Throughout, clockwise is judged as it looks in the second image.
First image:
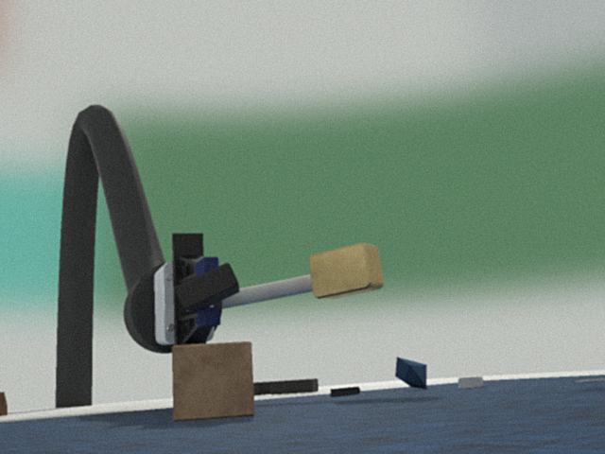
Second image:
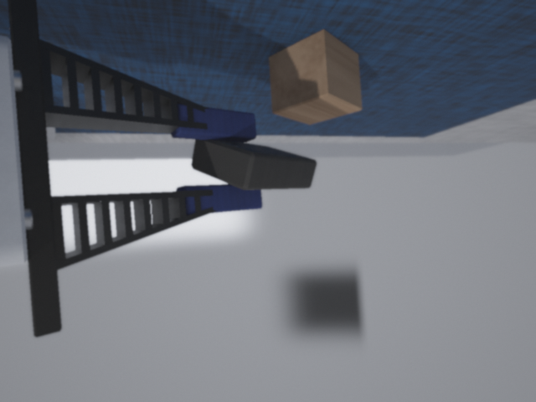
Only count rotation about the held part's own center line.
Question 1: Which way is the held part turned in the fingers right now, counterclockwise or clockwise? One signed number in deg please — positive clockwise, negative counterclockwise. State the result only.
22

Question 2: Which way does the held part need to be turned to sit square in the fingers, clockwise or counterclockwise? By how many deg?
Counterclockwise, 22°
